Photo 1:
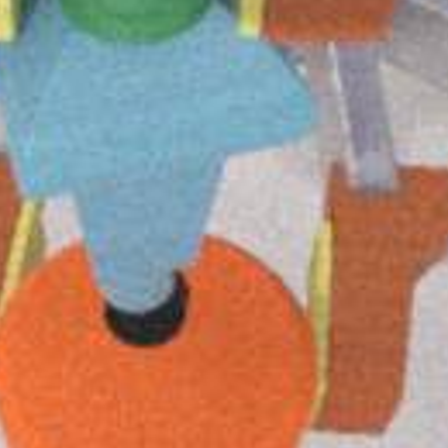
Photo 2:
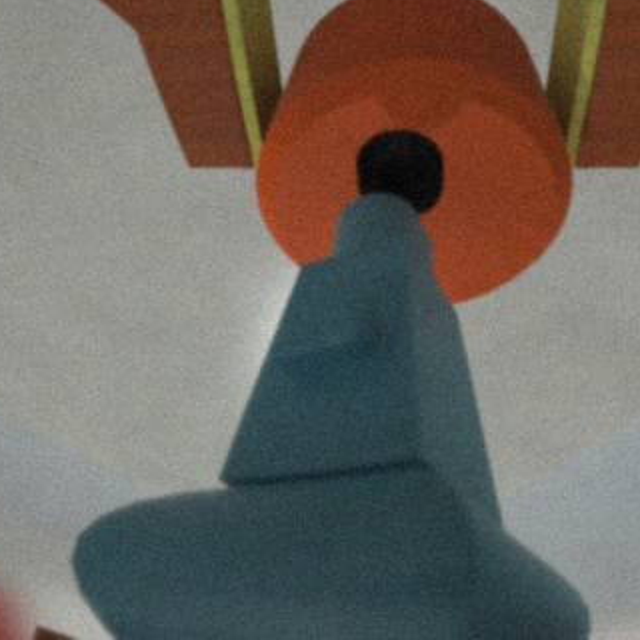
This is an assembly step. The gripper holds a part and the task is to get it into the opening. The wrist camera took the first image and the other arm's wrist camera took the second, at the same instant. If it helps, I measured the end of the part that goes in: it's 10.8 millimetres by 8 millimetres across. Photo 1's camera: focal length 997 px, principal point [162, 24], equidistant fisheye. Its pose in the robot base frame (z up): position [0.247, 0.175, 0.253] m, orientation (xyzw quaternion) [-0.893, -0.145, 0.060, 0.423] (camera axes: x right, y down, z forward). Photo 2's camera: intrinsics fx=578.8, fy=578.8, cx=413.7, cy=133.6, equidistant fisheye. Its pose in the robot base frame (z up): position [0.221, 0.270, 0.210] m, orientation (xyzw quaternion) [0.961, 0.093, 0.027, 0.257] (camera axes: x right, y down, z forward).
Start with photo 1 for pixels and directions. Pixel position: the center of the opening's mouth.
[146, 302]
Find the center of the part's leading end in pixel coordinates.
[132, 271]
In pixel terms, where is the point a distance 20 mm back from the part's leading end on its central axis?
[128, 152]
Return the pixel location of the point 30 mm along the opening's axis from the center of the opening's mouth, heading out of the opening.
[144, 129]
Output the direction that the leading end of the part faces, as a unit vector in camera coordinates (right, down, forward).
[0.00, 0.73, 0.68]
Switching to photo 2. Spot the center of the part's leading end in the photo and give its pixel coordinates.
[385, 233]
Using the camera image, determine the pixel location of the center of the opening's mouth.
[400, 176]
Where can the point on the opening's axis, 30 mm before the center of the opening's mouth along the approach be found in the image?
[392, 438]
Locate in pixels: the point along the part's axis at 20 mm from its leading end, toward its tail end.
[376, 417]
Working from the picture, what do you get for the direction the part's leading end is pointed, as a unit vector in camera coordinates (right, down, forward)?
[0.00, -0.55, 0.83]
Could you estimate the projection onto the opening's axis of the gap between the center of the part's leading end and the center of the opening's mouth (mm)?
7.7
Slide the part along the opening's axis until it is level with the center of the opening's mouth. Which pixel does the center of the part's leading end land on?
[388, 183]
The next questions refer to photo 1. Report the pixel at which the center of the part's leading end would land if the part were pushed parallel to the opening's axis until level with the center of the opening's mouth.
[134, 308]
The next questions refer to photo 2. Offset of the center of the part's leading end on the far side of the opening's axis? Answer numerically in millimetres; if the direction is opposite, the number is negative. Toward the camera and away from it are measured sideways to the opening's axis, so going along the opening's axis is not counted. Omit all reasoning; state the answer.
1.0
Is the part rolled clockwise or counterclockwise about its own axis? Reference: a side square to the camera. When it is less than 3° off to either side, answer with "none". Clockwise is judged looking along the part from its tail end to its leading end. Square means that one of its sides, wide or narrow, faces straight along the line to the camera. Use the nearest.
Counterclockwise
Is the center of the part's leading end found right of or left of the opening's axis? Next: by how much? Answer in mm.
1.2 mm left
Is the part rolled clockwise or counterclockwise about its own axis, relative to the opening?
Counterclockwise
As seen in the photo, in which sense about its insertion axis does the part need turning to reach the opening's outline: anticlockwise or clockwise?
clockwise
